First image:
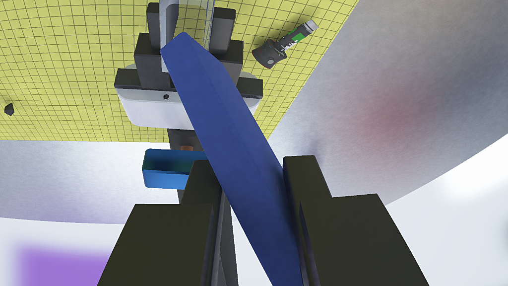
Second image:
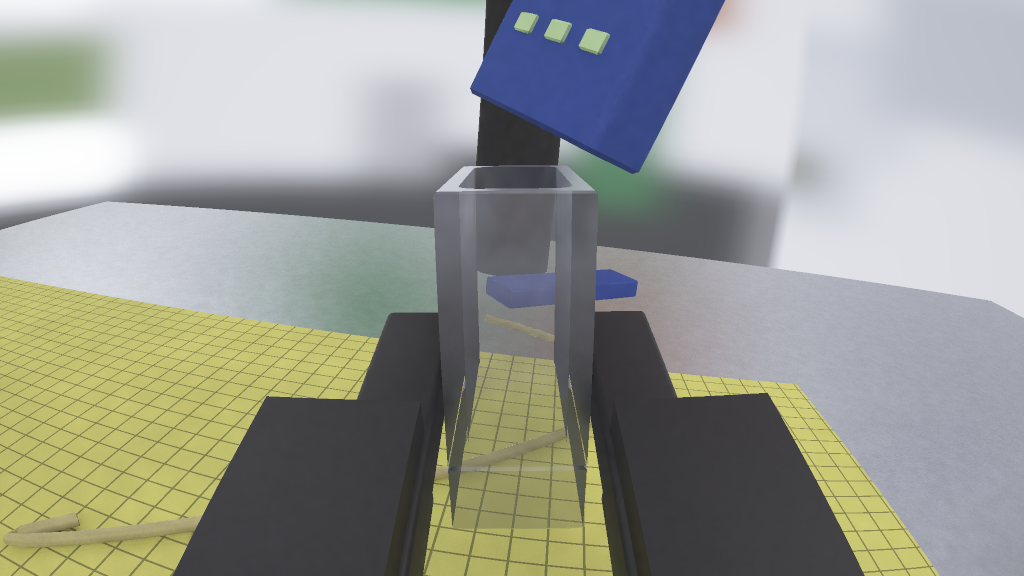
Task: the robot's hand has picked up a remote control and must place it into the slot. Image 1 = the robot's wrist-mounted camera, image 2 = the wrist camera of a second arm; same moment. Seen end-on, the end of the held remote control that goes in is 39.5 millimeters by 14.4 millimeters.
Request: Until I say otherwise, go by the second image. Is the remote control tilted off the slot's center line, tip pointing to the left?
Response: Yes
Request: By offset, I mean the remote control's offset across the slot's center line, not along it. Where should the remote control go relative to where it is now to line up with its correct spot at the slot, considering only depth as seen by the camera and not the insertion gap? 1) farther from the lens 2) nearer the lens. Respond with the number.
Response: 1
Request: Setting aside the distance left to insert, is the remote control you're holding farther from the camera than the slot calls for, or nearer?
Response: Nearer
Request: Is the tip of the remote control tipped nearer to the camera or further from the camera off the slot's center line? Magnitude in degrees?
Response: Further, 1.1 degrees
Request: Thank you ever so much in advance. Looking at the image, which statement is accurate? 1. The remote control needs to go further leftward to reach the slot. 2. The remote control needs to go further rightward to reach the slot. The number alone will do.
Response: 1
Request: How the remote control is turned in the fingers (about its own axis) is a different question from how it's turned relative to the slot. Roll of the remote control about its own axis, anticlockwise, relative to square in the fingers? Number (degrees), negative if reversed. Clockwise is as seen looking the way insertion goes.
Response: 22.6
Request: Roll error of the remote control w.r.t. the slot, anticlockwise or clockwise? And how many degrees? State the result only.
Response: Anticlockwise, 37.3 degrees
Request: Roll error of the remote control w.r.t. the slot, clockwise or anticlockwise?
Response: Anticlockwise
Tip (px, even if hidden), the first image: (193, 57)
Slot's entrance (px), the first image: (184, 40)
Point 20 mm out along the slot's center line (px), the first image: (179, 69)
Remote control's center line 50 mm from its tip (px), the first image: (239, 144)
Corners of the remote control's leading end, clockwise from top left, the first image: (160, 49), (182, 31), (222, 64), (203, 78)
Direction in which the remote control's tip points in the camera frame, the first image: [-0.46, -0.83, 0.32]
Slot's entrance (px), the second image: (515, 175)
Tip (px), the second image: (545, 129)
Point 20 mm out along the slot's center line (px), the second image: (514, 71)
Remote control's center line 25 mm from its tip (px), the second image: (604, 11)
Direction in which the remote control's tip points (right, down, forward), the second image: [-0.43, 0.86, 0.29]
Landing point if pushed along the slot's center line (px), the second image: (545, 176)
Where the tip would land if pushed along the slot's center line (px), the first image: (195, 45)
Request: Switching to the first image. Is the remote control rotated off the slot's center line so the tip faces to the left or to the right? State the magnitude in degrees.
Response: Left, 26.2 degrees
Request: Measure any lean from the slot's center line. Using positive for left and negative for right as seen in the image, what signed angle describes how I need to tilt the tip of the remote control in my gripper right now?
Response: -26.2°
